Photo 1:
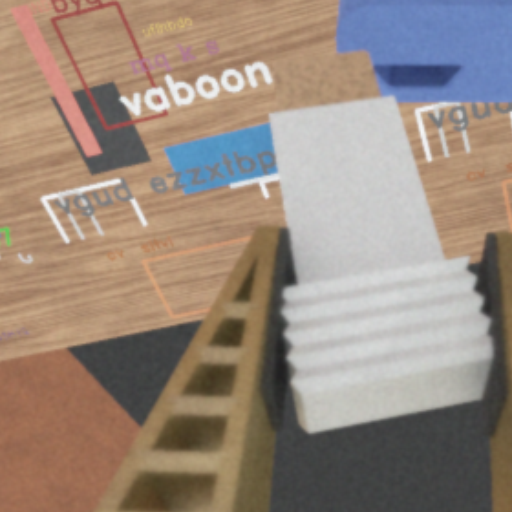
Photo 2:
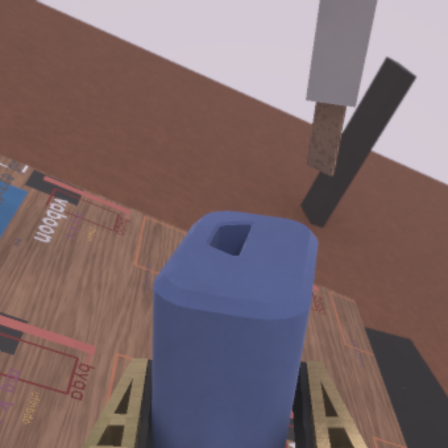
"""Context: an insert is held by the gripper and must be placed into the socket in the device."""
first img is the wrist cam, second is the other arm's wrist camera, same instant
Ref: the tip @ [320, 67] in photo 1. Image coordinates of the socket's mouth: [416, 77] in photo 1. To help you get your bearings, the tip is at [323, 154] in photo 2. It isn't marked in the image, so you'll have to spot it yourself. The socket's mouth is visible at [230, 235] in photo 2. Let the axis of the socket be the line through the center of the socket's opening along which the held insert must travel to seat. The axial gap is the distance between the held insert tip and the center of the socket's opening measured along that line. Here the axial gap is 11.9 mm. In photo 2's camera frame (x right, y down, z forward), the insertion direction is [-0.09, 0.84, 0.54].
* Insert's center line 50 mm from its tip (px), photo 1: [382, 330]
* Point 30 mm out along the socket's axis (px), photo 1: [417, 205]
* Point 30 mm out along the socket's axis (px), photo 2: [247, 38]
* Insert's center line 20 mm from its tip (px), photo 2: [344, 34]
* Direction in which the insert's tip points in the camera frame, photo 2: [-0.05, 0.70, 0.72]
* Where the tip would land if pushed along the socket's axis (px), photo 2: [312, 217]
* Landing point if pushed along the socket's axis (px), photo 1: [325, 20]
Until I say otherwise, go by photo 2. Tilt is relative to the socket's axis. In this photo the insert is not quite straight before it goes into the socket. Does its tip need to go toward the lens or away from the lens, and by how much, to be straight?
Toward the lens, 13.2°
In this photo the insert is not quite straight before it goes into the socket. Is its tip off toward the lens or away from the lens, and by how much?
Away from the lens, 13.2°
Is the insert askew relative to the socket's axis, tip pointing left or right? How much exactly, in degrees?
Right, 0.5°
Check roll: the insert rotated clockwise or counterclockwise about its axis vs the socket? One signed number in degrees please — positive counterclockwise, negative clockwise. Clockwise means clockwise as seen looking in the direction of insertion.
-1.8
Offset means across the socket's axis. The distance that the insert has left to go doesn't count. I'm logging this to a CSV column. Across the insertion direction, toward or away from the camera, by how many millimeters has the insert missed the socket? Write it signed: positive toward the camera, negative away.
-15.2
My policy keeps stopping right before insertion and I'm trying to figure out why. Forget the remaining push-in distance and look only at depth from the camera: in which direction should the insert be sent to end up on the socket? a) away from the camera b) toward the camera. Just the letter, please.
b
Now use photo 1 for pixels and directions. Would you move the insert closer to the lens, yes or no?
No
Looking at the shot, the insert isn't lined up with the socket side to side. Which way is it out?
Left
